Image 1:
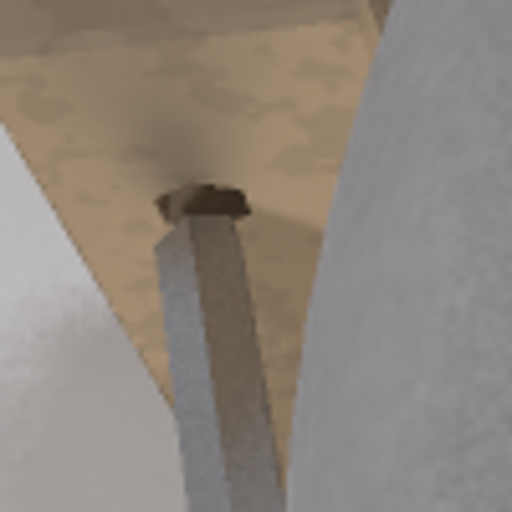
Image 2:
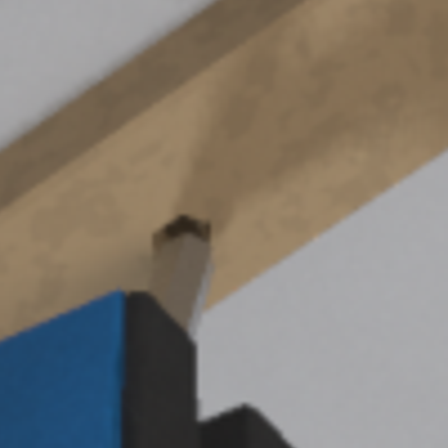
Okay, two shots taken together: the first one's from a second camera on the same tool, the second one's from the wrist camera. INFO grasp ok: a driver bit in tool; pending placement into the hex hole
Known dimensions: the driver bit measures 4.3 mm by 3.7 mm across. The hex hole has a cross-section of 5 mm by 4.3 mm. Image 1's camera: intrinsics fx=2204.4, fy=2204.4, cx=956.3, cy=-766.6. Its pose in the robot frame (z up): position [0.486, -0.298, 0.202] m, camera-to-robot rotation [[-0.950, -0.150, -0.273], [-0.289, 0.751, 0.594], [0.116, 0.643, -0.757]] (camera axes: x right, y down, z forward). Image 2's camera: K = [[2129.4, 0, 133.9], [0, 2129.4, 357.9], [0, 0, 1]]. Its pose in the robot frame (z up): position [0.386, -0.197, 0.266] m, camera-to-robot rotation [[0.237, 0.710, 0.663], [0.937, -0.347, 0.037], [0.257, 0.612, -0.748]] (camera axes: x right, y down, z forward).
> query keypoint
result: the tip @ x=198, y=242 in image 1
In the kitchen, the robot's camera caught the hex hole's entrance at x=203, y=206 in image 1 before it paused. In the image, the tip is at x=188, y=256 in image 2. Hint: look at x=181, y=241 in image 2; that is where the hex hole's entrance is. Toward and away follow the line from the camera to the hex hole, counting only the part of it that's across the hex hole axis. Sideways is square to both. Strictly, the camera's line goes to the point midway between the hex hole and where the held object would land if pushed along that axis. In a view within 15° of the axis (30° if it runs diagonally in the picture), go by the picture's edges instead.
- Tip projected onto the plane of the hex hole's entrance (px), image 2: x=181, y=241
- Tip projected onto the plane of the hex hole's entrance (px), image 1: x=203, y=206
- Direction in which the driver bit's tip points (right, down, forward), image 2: [0.18, -0.55, 0.82]
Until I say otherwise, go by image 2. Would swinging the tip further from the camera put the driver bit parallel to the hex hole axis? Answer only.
No
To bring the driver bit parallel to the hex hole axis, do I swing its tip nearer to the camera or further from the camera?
Nearer
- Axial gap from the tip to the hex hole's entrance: 1.8 mm
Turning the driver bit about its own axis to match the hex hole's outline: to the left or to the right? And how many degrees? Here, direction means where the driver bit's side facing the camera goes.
Right, 2 degrees
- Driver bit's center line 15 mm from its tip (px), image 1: x=234, y=485
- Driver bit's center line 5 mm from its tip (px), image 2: x=177, y=291
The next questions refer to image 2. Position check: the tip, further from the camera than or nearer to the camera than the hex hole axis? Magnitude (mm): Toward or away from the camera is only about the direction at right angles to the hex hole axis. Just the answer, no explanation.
0.0 mm
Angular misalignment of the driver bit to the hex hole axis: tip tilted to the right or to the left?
Right
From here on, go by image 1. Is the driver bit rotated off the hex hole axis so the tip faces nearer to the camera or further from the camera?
Further
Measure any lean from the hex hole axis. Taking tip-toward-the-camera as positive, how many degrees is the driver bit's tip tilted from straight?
-23 degrees
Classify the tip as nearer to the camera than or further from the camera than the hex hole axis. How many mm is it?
0.0 mm
